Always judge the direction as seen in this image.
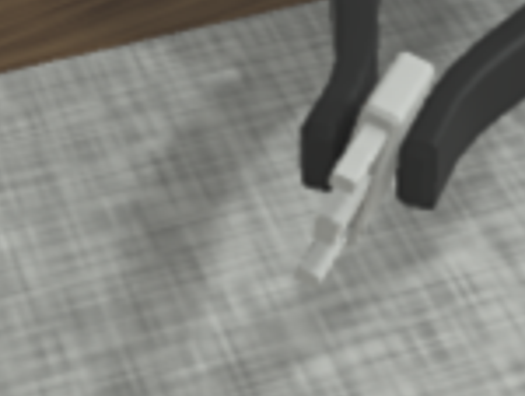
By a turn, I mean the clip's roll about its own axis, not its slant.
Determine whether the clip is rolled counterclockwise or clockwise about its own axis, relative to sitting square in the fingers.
Clockwise

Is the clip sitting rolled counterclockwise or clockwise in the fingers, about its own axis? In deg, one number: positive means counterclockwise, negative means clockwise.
-18
